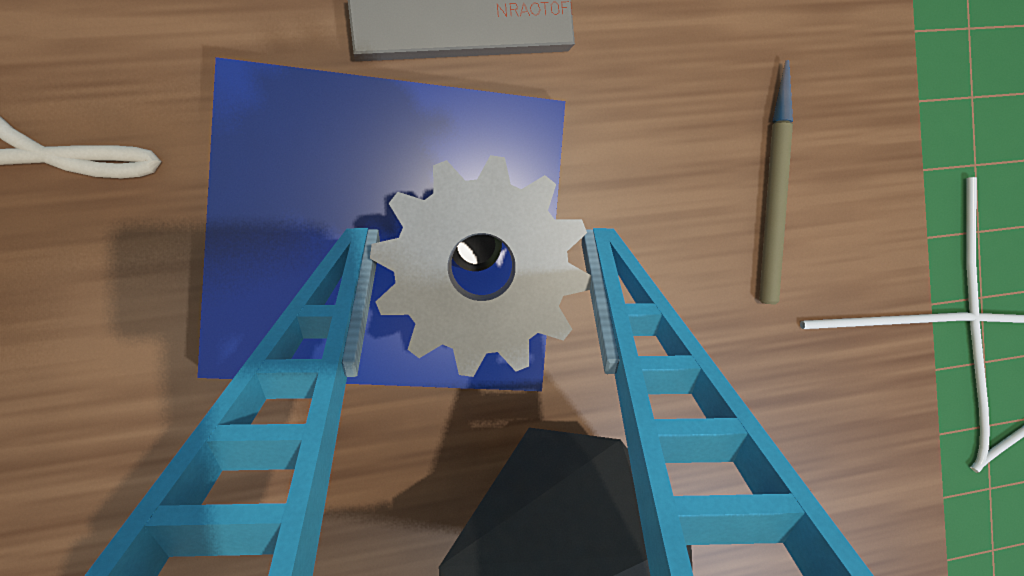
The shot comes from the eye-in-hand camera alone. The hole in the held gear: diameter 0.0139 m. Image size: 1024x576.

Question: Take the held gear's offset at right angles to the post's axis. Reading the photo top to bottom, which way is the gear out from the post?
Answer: Toward the bottom

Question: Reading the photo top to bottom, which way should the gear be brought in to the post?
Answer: Toward the top

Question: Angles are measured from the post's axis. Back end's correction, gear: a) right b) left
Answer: a

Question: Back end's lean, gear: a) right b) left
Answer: b
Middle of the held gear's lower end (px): [481, 264]
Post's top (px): [476, 244]
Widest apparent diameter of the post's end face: 38 px
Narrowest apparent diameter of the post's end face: 37 px
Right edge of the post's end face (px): [495, 244]
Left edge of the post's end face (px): [457, 244]
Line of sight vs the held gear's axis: 2°
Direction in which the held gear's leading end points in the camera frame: [-0.05, -0.06, 1.00]

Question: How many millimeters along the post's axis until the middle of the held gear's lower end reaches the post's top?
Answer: Unclear from nearly end-on: roughly 2 to 18 mm. A side view would help.
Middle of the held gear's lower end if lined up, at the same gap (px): [482, 244]
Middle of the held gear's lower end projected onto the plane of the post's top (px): [476, 263]
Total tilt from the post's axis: 8°
